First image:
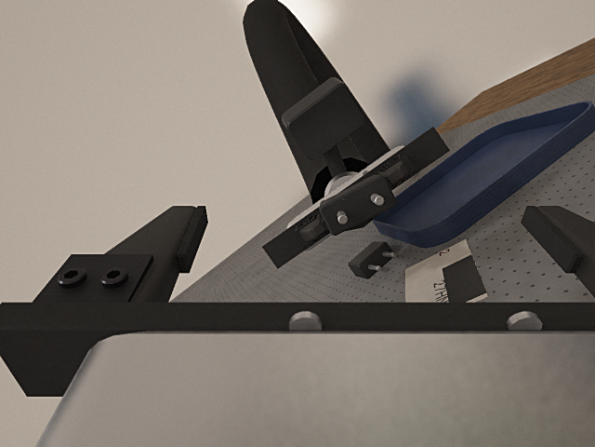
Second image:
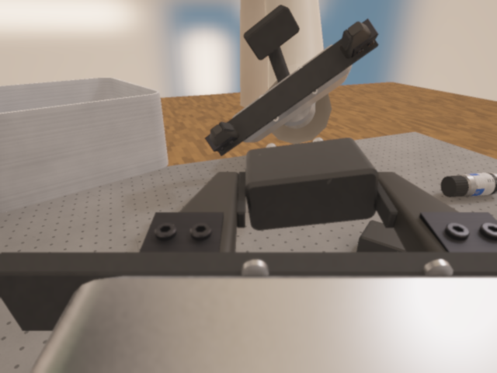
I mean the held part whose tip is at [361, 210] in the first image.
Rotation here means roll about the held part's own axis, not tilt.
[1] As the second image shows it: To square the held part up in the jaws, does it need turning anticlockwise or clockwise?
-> Clockwise
